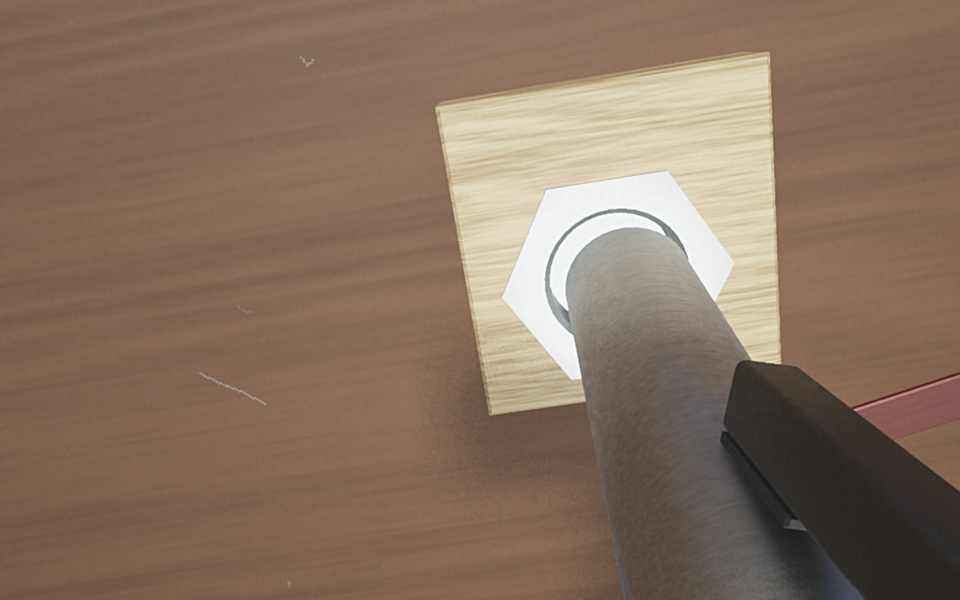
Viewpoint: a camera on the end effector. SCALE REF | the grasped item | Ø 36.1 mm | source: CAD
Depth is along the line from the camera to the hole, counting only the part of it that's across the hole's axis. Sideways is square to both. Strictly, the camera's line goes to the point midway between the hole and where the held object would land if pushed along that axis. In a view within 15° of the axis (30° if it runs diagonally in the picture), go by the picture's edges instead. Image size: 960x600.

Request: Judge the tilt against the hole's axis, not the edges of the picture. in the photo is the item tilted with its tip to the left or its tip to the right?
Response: right

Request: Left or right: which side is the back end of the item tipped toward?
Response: Left

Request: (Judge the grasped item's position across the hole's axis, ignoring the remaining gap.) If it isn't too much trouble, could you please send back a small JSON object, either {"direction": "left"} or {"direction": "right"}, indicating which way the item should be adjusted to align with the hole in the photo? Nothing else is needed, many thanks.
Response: {"direction": "left"}

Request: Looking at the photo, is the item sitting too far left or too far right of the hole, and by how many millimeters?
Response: Too far right, 2 mm

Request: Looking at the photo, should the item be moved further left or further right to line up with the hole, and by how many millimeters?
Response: Further left, 2 mm

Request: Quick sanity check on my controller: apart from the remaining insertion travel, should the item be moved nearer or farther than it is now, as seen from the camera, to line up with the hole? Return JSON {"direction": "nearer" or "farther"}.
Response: {"direction": "farther"}

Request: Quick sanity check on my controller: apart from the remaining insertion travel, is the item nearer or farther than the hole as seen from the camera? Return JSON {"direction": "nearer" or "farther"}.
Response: {"direction": "nearer"}

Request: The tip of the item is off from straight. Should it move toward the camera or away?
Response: away
